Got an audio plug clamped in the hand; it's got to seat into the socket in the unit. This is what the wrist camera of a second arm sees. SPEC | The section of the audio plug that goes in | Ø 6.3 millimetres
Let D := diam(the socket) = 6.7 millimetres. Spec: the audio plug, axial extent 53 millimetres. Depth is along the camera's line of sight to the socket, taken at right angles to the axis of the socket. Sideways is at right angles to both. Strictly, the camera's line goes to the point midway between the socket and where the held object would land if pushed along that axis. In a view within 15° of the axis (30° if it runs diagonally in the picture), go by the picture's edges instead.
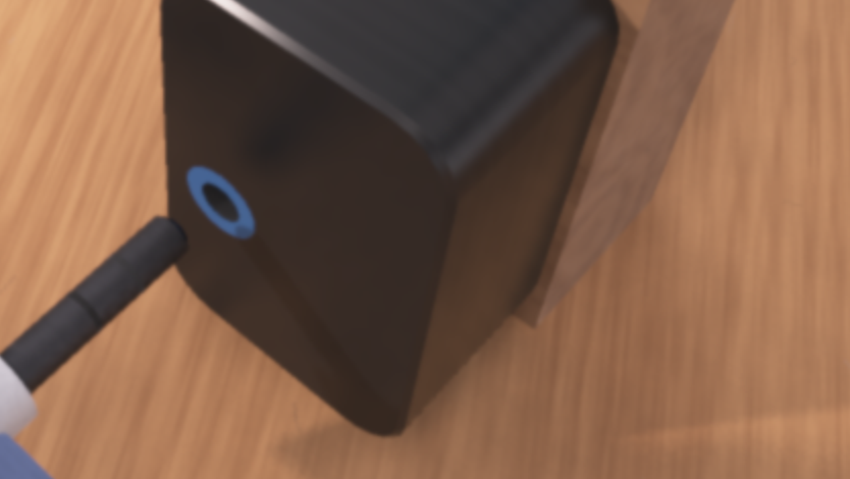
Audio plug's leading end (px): x=175, y=230
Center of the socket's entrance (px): x=220, y=202
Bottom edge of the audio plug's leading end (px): x=186, y=243
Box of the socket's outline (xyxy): [202, 182, 239, 222]
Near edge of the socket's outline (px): x=228, y=195
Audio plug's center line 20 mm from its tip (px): x=65, y=328
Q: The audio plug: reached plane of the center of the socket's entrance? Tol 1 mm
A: No
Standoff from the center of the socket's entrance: 8 mm
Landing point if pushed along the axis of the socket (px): x=215, y=193
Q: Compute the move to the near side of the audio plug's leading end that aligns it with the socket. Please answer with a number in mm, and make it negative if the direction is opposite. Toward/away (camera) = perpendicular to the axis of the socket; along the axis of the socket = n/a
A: -1
